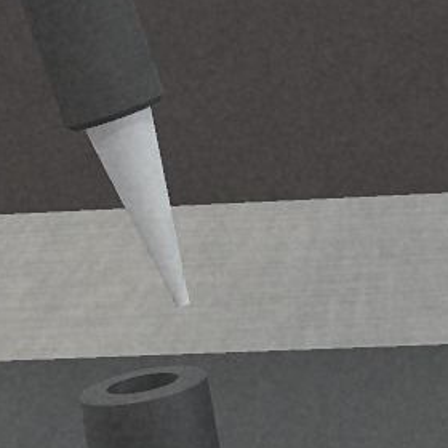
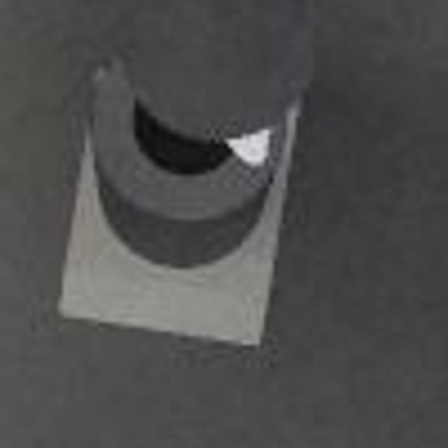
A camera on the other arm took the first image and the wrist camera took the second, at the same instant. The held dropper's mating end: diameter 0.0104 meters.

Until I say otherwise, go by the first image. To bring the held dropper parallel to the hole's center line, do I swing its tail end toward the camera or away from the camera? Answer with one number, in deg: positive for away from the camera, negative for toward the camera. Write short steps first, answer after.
If it were straight, the held dropper would be seen about 80° from end-on
It's seen about 78° from end-on
Its tail end leans 80 - 78 = 2° toward the camera, so its leading end points away from the camera
Final answer: 2
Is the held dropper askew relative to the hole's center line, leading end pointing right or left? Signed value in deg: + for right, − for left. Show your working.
Leading end at (183,304)
30 mm back along its center line: (118,118)
If it were straight, that would be at (149,110)
The difference has a component of 32.0 px left
At about 6.68 px/mm, that's 32.0 / 6.68 = 4.8 mm
Its tail end leans asin(4.8 / 30) = 9° that way, so its leading end points right
Final answer: 9
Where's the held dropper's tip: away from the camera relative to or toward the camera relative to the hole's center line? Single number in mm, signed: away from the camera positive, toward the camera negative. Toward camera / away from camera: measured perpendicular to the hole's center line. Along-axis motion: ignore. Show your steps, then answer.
Leading end at (183,304), hole at (142,383)
Gap along the axis ≈ 10.5 mm
Pushed straight in, it lands at (194,372)
Its miss has a component of 0.9 px away from the camera
Scale that way ≈ 1.47 px/mm
Offset = 0.9 / 1.47 = 0.6 mm
Final answer: 0.6
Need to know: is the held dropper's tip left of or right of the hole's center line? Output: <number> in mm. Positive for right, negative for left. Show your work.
Leading end at (183,304), hole at (142,383)
Gap along the axis ≈ 10.5 mm
Pushed straight in, it lands at (194,372)
Its miss has a component of 53.3 px right
Scale that way ≈ 6.63 px/mm
Offset = 53.3 / 6.63 = 8.0 mm
Final answer: 8.0
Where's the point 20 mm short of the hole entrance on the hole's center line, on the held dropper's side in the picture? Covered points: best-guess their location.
(119,253)
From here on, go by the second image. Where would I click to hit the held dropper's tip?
(254,154)
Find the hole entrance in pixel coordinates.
(188,120)
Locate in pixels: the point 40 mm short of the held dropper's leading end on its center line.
(208,10)
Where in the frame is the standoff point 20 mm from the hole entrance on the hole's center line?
(192,76)
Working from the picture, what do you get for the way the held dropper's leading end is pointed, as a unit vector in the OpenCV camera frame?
[0.14, 0.16, 0.98]
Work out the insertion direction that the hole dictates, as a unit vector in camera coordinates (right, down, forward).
[0.01, 0.07, 1.00]
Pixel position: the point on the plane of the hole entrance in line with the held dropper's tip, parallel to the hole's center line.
(249,173)
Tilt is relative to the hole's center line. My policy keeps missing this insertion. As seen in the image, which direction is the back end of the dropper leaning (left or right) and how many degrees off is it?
Left, 8 degrees
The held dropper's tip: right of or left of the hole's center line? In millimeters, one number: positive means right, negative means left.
6.1
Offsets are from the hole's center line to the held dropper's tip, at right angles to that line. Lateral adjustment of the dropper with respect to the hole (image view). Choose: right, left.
Left
